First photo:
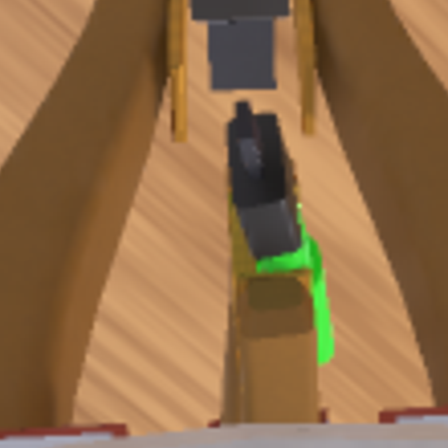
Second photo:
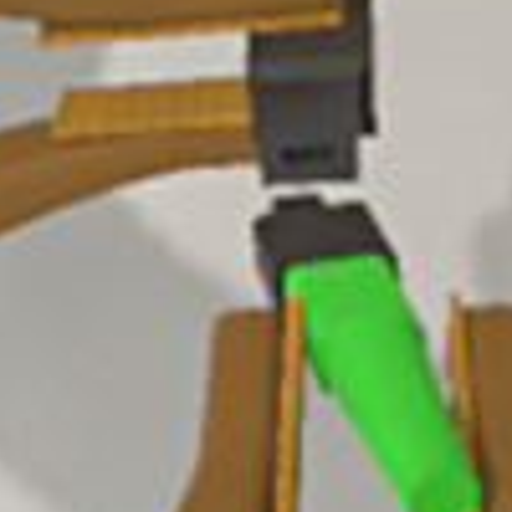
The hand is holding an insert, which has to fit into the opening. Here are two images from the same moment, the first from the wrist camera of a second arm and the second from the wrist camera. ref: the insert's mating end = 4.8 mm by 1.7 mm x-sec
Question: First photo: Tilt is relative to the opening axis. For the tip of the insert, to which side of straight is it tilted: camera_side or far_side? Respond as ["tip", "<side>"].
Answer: ["tip", "camera_side"]

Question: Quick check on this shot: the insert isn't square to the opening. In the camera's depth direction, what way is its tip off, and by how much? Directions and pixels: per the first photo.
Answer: Toward the camera, 14°

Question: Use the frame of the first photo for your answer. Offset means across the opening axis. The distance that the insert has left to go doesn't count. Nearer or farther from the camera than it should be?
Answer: nearer

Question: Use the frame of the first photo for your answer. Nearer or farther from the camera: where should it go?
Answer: farther

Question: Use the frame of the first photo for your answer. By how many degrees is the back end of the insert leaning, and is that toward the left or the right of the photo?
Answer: 9°, toward the right.

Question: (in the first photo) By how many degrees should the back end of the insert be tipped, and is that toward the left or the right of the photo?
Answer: 9°, toward the left.

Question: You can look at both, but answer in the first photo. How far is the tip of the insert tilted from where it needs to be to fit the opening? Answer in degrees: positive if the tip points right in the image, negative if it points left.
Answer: -9°
